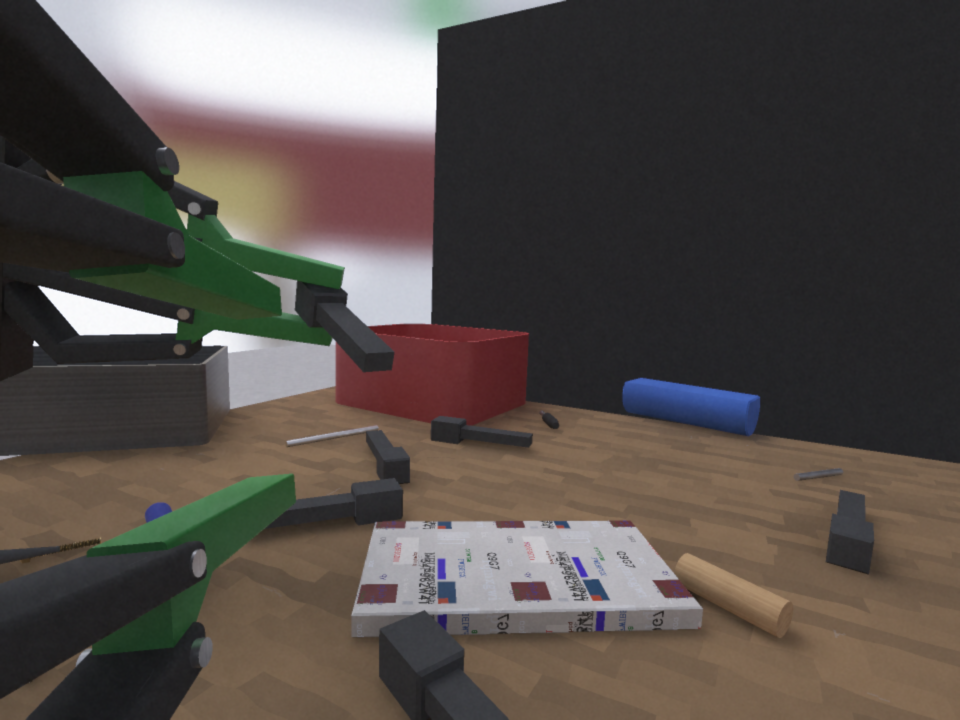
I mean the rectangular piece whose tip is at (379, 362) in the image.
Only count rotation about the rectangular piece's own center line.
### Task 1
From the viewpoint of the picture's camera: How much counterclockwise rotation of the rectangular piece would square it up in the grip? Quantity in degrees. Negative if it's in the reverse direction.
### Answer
-6

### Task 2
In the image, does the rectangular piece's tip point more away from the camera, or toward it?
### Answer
Toward

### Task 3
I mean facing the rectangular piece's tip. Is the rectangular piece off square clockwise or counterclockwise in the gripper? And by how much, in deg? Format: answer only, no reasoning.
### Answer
6 degrees counterclockwise
